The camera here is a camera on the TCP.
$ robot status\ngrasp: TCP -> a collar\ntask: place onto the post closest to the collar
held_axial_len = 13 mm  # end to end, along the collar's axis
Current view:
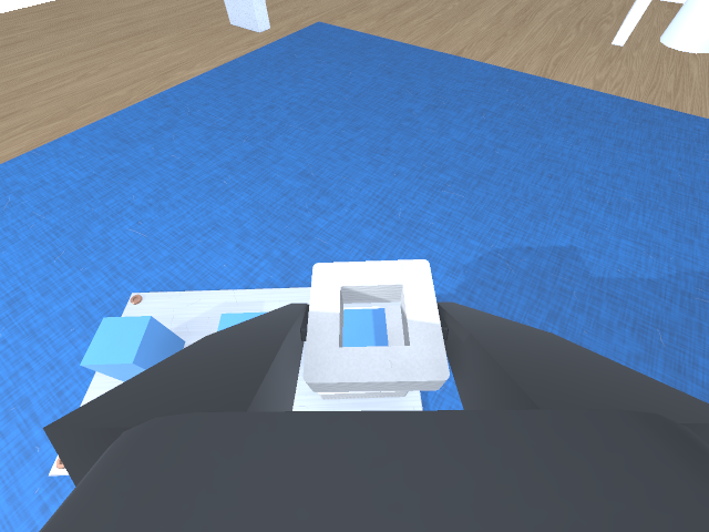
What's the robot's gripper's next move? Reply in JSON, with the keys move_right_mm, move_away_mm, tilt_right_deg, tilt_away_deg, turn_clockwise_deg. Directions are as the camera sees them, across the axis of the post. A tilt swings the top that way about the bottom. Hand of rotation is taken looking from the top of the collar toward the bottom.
{"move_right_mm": -4.1, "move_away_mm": 7.5, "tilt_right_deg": 3, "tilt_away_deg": 0, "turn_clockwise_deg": -2}
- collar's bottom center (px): (372, 329)
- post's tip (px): (362, 331)
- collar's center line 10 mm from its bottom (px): (372, 318)
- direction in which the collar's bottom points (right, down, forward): [0.05, 0.57, 0.82]
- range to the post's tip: 13.4 cm
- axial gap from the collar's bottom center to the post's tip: 21 mm
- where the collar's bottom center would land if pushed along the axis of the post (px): (370, 348)
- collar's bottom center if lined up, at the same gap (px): (363, 310)
